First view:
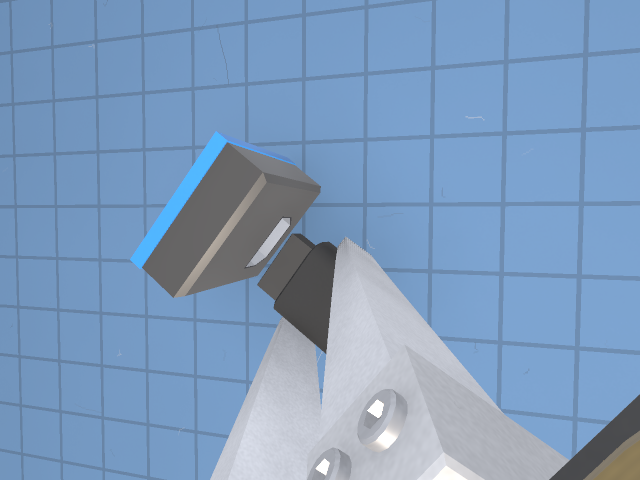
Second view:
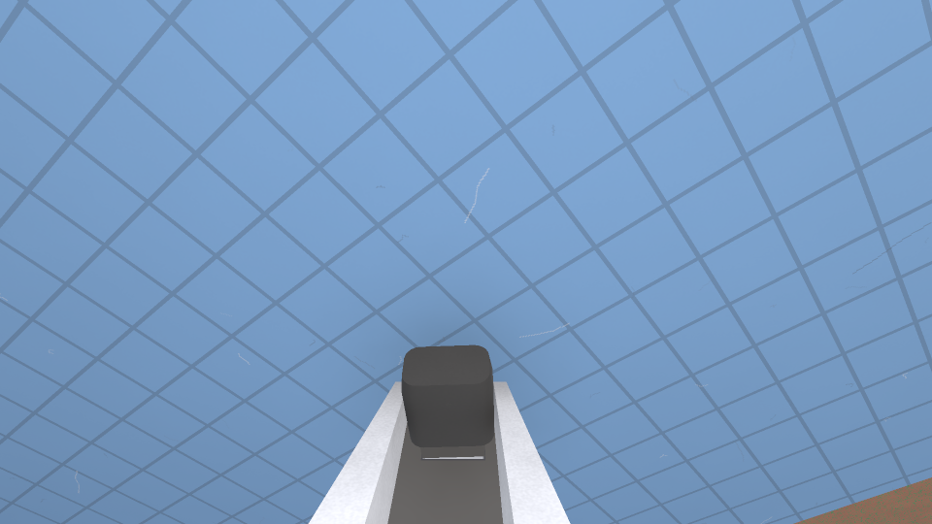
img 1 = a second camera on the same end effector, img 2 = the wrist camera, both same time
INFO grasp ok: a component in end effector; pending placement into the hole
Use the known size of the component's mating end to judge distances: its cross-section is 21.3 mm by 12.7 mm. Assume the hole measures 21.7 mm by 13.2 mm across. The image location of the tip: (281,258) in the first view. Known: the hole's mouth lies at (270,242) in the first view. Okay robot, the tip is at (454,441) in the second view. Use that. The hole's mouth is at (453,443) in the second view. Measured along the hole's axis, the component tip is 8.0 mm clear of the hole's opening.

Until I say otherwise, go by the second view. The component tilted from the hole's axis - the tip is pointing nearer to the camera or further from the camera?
further

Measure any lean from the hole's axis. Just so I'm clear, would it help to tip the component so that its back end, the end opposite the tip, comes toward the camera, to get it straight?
No

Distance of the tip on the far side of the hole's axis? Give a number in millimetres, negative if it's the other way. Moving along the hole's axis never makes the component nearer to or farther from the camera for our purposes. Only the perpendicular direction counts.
-5.0
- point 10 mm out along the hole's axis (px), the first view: (291,260)
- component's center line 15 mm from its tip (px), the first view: (315,285)
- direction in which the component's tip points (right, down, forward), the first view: [-0.76, -0.60, 0.25]
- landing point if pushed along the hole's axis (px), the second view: (454,455)
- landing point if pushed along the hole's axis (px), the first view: (264,243)
